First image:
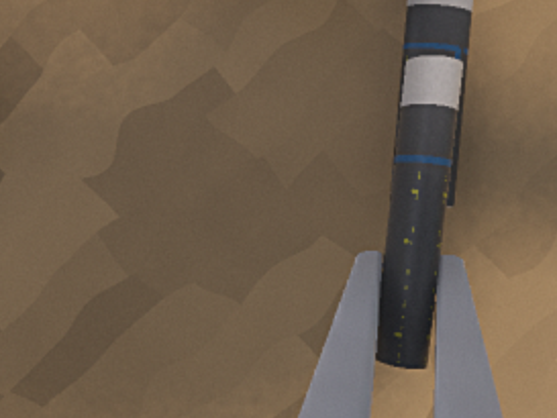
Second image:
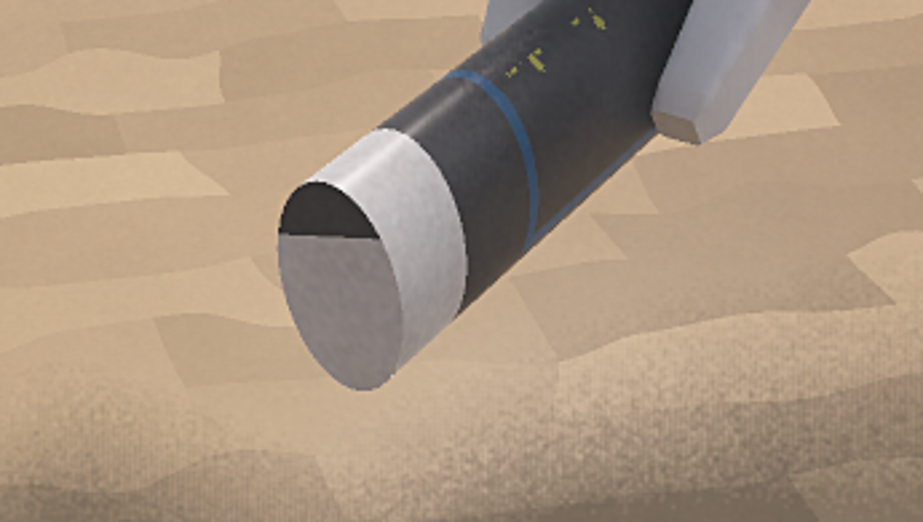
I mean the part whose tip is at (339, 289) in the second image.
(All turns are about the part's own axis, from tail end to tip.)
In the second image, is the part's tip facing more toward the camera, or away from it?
Toward
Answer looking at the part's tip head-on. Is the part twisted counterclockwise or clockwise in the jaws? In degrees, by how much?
Counterclockwise, 17.9°
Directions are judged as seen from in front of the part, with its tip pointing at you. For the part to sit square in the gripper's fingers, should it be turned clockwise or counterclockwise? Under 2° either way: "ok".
Clockwise
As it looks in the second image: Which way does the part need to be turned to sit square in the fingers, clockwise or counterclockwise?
Clockwise
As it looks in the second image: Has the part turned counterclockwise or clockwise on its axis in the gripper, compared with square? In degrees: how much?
Counterclockwise, 17.9°
